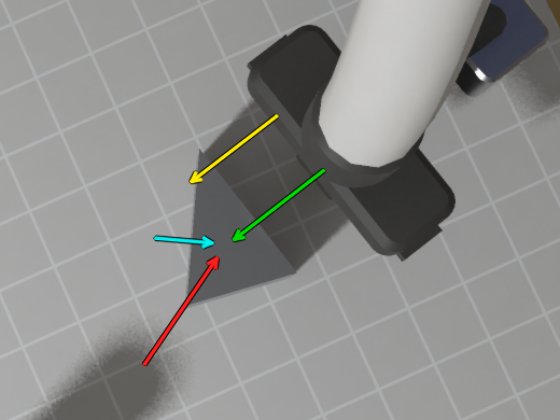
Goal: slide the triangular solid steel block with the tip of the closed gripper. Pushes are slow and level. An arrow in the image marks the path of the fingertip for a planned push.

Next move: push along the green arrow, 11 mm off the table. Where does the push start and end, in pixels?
From (323, 170) to (234, 239)

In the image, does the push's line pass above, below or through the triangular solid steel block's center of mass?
Through it

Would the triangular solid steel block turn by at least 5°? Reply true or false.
false
